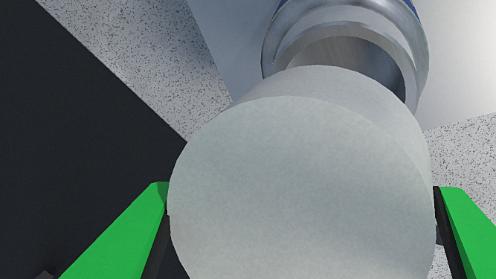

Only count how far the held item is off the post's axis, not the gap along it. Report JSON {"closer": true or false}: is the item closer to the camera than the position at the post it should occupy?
{"closer": false}
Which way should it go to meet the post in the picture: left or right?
Right
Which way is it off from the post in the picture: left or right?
Left
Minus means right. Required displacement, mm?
-4.5 mm
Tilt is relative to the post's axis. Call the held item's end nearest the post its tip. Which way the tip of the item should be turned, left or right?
It should be turned to the left.
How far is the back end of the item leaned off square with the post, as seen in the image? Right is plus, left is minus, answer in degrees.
-7.2°
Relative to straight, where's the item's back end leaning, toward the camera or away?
It's leaning toward the camera.
